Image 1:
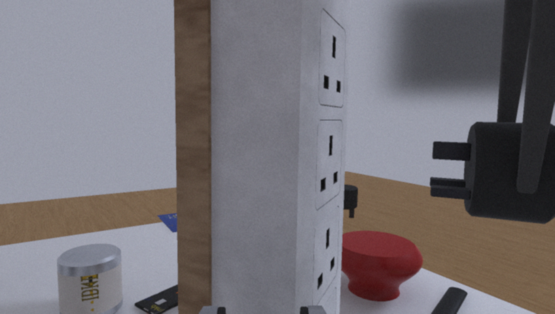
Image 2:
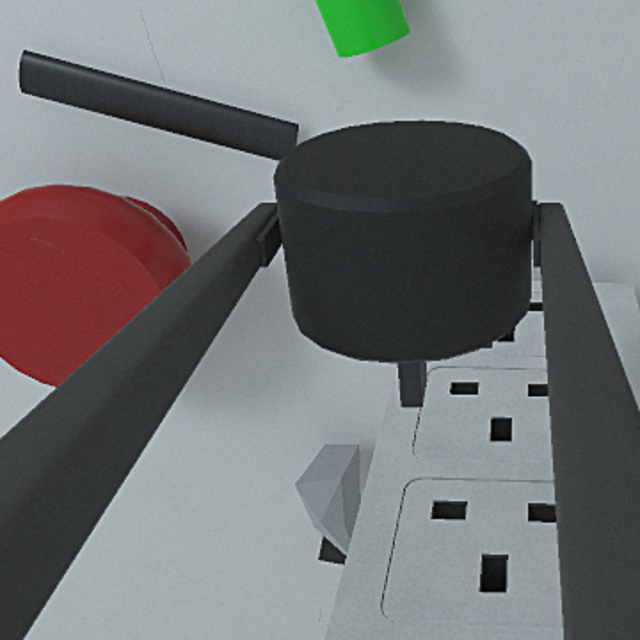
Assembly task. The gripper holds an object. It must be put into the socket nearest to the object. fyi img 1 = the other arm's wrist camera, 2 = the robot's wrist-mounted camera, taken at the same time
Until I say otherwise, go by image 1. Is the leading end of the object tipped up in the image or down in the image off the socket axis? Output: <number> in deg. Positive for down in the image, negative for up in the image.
0
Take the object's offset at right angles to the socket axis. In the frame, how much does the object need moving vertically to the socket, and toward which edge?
0.9 mm, toward the bottom edge
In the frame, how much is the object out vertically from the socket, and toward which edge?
0.9 mm, toward the top edge
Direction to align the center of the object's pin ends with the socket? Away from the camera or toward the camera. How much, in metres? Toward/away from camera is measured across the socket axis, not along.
Toward, 0.0155 m
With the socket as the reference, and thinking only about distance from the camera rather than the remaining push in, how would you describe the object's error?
Further from the camera than the target
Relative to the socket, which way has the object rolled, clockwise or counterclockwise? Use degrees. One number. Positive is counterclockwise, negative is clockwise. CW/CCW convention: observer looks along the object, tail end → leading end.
+1
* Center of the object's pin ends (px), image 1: [431, 165]
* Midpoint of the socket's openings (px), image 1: [330, 161]
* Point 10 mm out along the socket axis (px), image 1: [351, 162]
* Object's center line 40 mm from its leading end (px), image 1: [533, 172]
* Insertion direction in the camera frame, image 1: [-0.92, -0.06, 0.40]
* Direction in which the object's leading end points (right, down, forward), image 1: [-0.93, -0.06, 0.37]
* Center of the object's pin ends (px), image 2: [419, 371]
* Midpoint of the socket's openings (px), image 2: [495, 544]
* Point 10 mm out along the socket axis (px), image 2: [495, 509]
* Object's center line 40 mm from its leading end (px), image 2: [406, 182]
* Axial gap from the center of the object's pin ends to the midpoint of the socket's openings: 0.0444 m
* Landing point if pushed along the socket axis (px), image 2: [425, 538]
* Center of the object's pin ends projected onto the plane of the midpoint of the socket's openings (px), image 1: [338, 160]
